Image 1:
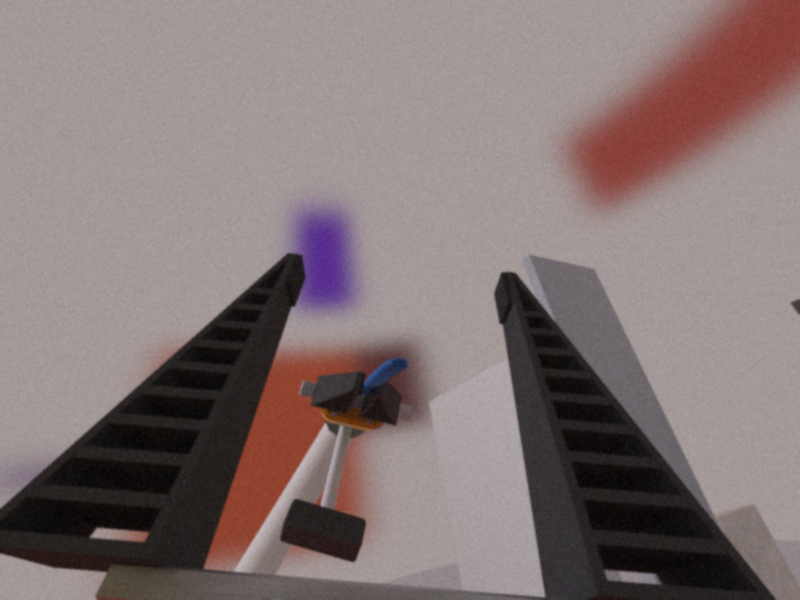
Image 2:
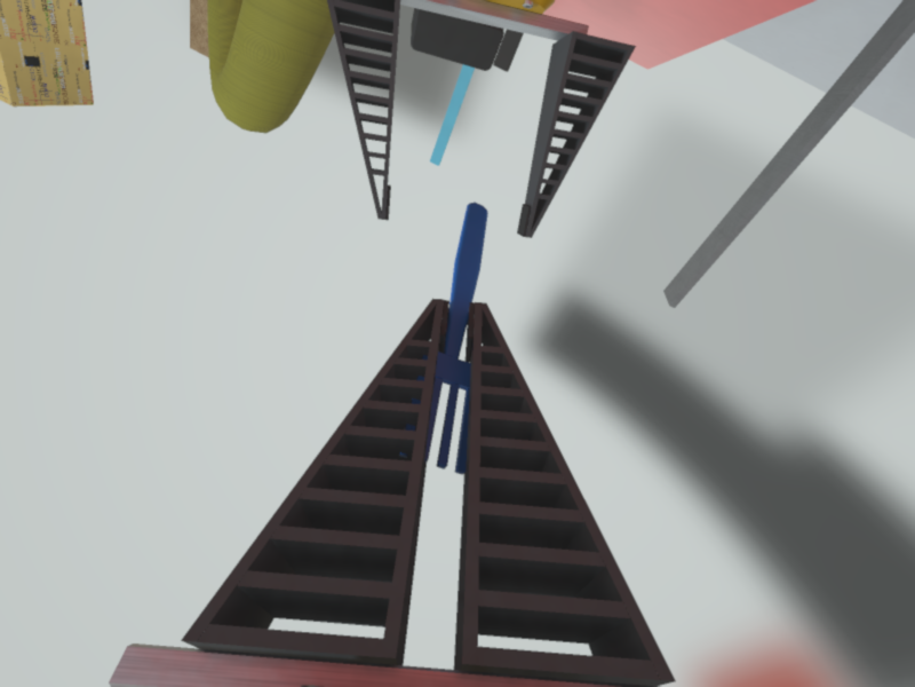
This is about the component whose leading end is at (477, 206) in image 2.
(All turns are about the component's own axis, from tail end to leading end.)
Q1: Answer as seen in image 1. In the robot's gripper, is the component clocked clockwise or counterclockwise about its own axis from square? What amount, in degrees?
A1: Counterclockwise, 18°
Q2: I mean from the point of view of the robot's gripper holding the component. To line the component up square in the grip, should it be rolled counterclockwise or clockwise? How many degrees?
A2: Counterclockwise, 18°
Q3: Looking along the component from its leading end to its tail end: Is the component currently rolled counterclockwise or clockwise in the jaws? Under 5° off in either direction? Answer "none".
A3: Counterclockwise
